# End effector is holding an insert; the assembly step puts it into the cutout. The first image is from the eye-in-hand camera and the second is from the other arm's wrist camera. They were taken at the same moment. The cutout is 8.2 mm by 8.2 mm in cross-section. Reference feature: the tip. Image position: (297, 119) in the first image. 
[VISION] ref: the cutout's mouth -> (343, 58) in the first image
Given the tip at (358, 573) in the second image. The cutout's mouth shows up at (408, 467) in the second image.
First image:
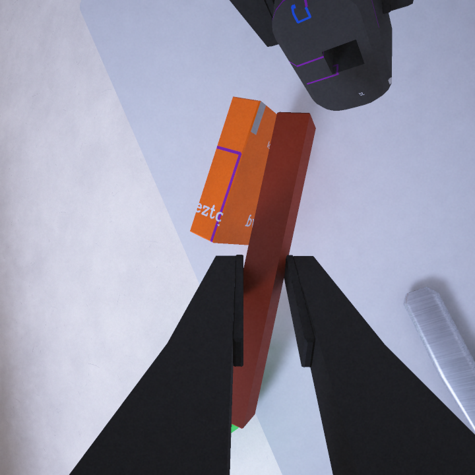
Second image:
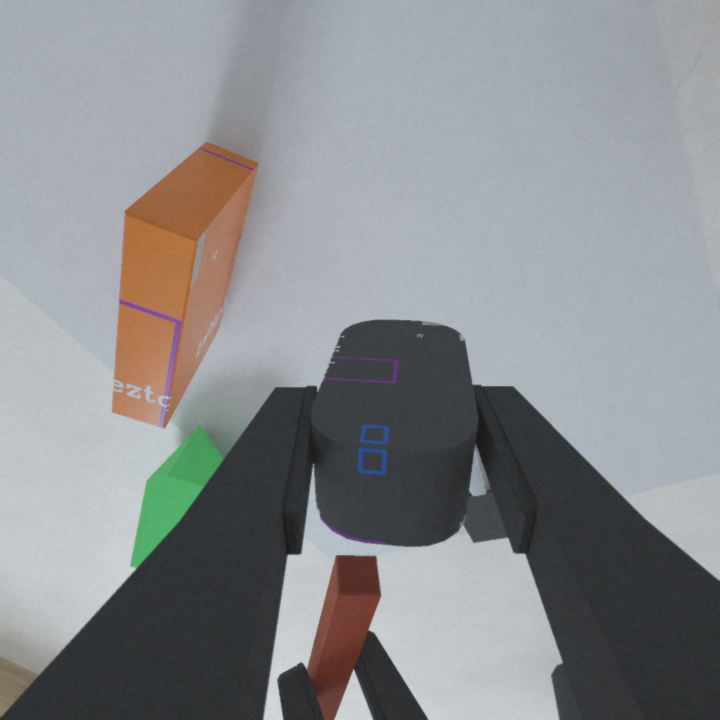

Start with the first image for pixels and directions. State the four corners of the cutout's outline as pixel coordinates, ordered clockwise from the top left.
(321, 52), (356, 39), (364, 63), (332, 74)
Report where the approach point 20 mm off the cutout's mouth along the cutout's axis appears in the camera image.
(339, 129)
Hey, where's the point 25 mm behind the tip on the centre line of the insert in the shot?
(274, 224)
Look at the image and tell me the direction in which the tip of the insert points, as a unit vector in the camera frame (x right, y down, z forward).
[0.21, -0.98, 0.02]
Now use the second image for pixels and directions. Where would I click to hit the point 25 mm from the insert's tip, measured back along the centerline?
(337, 641)
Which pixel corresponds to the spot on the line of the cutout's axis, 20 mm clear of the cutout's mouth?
(404, 552)
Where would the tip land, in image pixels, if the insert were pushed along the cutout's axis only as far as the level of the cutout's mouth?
(357, 489)
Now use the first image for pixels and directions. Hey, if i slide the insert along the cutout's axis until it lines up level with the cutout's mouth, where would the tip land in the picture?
(303, 50)
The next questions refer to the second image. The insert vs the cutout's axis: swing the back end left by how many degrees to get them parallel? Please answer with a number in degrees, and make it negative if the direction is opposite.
-11
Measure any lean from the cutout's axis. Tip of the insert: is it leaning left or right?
Right.
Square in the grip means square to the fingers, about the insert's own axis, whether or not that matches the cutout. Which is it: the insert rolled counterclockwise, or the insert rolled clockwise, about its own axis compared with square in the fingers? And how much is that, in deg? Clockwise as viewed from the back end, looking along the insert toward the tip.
Counterclockwise, 22°
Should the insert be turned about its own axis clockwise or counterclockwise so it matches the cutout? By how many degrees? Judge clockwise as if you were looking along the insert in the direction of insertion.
Counterclockwise, 13°
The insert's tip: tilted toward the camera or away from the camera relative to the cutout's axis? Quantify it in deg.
Toward, 8°
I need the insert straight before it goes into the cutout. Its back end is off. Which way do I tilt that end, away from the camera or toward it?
Toward the camera.
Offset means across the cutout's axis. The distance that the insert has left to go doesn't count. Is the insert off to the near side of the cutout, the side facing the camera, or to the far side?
near
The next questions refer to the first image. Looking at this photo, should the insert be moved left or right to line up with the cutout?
It should be moved right.
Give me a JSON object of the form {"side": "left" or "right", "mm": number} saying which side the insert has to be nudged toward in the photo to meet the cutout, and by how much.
{"side": "right", "mm": 9.7}
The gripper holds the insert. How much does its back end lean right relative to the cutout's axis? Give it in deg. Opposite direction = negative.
-8
